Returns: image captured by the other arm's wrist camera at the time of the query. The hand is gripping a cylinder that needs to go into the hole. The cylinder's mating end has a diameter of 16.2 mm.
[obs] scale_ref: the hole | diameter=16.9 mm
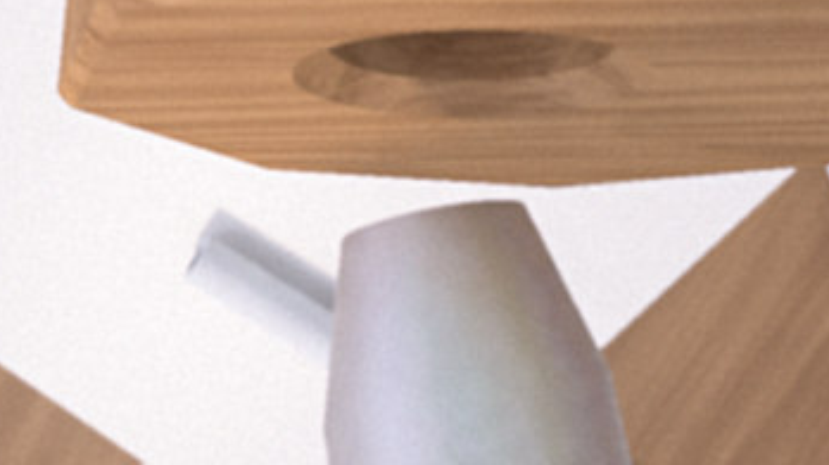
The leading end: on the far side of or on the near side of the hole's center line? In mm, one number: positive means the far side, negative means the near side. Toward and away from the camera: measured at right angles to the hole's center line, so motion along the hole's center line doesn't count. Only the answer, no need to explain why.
4.0
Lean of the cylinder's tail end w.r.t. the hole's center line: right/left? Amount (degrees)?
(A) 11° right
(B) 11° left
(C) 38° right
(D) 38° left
A
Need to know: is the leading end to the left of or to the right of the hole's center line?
Left
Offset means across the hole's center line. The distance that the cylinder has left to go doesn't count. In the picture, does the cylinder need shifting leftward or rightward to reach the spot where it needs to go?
It needs shifting rightward.
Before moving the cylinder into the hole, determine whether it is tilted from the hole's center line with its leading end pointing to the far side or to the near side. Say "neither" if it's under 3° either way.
neither
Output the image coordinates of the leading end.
(433, 223)
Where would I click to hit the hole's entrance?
(471, 78)
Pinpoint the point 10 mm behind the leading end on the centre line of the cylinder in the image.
(467, 405)
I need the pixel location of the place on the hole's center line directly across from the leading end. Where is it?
(473, 211)
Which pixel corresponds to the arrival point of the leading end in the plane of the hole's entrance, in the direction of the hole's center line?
(433, 94)
